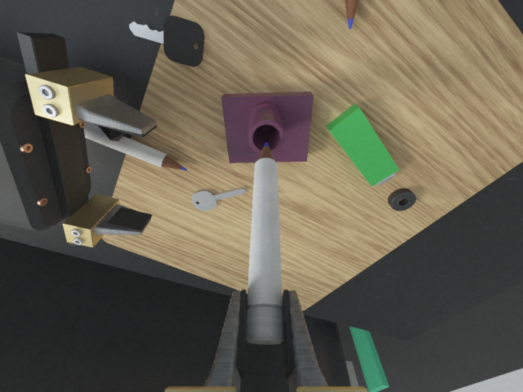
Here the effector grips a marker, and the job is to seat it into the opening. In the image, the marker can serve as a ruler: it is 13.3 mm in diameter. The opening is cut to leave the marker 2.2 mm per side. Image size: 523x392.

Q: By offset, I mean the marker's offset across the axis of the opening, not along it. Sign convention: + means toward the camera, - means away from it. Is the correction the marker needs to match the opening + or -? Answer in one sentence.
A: The correction is +.
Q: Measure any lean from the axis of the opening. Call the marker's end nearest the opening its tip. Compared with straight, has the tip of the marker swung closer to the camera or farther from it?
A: closer
